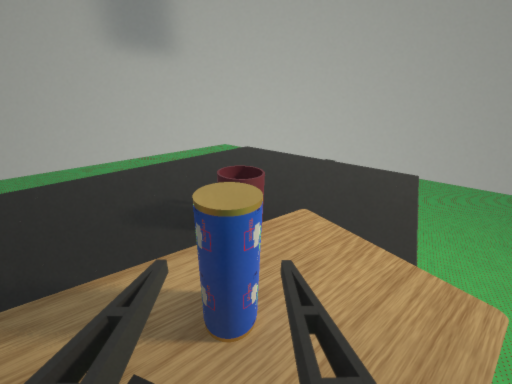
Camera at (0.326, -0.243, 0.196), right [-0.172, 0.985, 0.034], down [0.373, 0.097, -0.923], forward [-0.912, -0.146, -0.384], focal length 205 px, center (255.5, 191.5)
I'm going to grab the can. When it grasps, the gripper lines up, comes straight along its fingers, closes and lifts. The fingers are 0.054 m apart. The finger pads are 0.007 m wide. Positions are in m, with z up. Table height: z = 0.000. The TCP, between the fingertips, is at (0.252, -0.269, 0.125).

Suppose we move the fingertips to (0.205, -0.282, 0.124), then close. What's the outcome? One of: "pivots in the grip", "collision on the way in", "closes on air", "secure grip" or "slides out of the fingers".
slides out of the fingers
